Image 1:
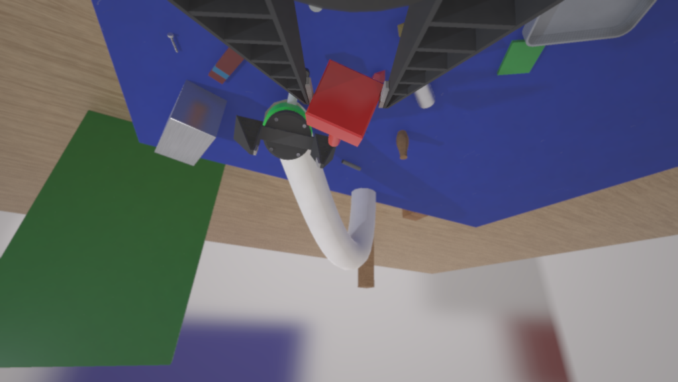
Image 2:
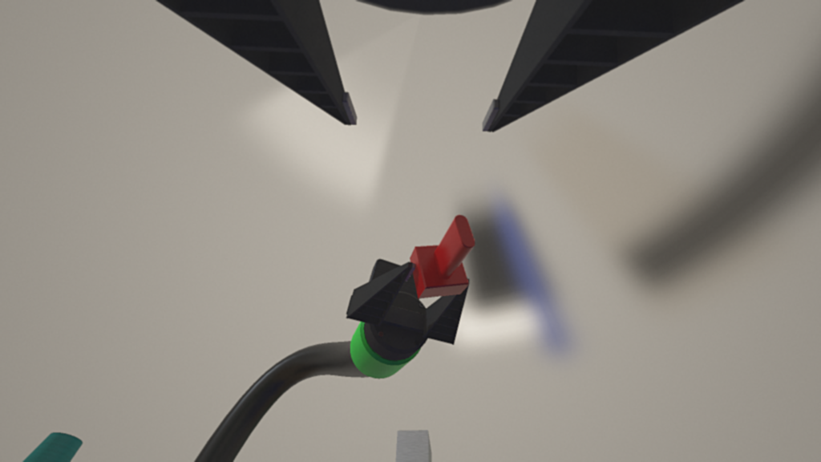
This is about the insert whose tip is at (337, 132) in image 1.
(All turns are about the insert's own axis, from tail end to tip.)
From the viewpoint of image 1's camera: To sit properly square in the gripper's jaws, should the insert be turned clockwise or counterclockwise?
Counterclockwise

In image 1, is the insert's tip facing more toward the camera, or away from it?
Away

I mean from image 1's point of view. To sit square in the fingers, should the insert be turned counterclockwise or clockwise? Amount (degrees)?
20.0° counterclockwise

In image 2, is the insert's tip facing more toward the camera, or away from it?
Toward
